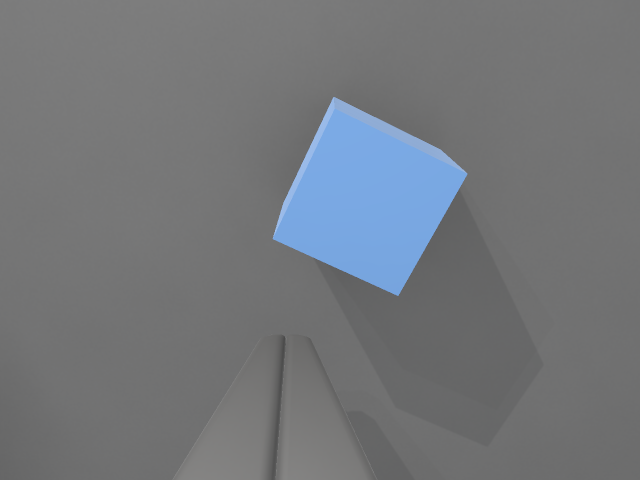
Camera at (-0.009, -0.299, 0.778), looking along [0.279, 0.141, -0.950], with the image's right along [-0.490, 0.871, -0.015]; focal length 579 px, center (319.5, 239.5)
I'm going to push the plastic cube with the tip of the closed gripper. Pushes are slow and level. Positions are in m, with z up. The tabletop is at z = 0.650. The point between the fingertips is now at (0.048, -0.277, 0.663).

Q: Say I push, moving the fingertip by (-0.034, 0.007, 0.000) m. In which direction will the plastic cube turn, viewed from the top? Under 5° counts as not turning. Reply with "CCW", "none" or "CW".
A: CCW
